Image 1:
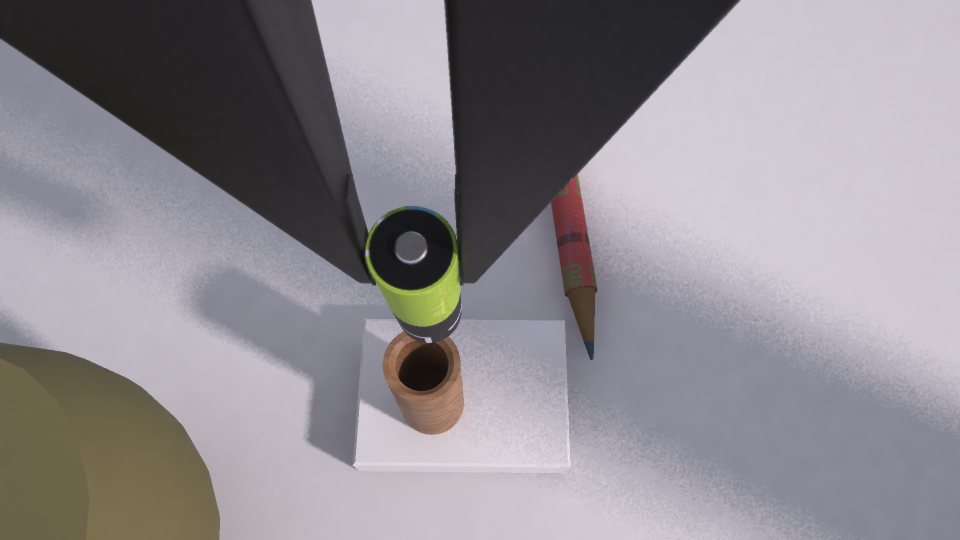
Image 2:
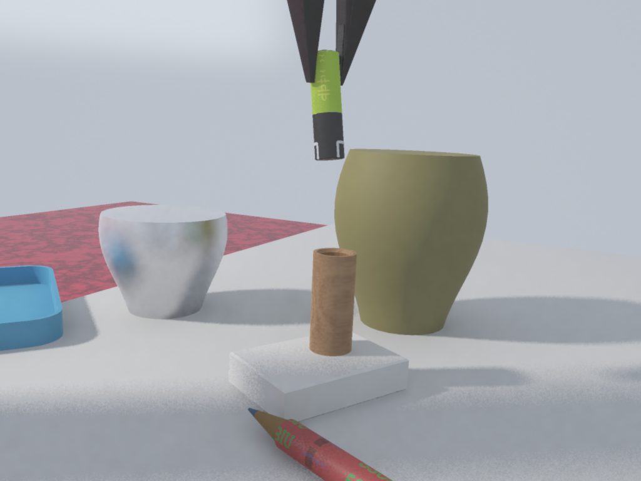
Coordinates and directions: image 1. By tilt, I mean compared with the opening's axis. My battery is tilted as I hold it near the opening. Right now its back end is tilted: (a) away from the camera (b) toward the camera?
b

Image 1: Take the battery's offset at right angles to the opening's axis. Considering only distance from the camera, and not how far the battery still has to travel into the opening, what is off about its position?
It is too close to the camera

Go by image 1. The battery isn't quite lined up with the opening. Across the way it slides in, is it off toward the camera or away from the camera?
toward

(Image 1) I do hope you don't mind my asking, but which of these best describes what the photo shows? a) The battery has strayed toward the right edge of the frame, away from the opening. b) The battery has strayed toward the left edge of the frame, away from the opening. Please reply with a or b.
a

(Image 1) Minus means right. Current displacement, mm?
-5 mm
